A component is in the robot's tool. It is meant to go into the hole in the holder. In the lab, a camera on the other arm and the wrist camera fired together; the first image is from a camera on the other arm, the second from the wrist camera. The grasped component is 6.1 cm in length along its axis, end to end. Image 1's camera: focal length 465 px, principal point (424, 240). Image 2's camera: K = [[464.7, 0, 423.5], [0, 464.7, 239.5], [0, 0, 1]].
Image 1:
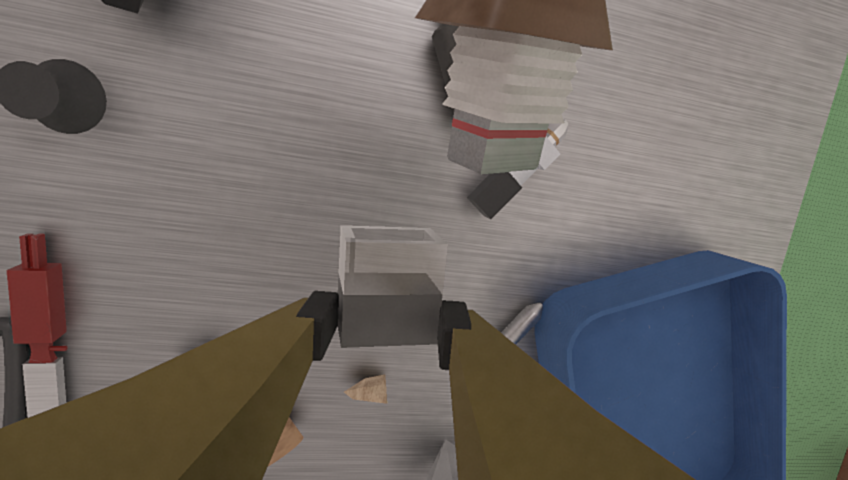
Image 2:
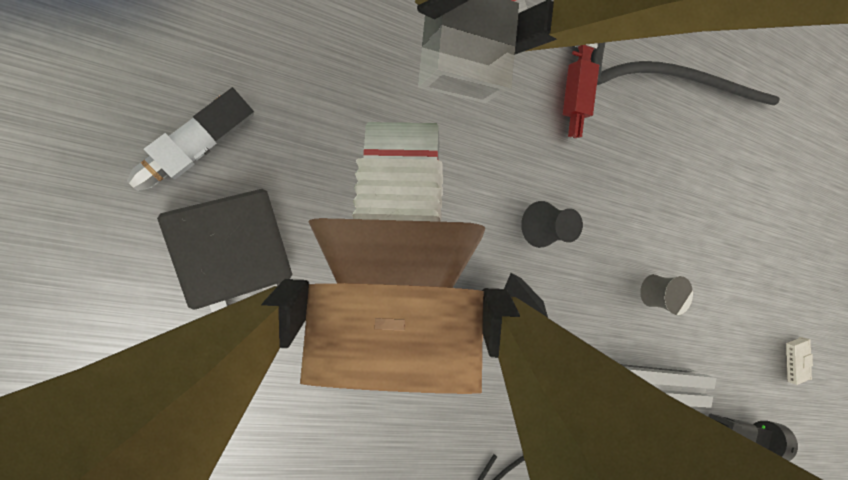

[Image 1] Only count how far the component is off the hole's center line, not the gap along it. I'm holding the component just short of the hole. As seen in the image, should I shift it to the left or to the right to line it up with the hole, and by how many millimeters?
To the left, 20.4 mm

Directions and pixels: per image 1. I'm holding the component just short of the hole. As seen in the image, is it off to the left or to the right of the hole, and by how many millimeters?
To the right, 20.4 mm

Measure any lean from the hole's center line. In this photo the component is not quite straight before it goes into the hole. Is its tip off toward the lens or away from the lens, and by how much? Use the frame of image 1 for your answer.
Away from the lens, 9.5°

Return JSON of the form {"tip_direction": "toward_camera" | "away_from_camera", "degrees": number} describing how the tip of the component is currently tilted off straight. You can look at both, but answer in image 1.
{"tip_direction": "away_from_camera", "degrees": 9.5}

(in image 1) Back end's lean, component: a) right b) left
a

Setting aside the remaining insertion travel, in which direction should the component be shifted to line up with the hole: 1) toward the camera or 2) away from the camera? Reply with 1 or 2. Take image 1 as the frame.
2
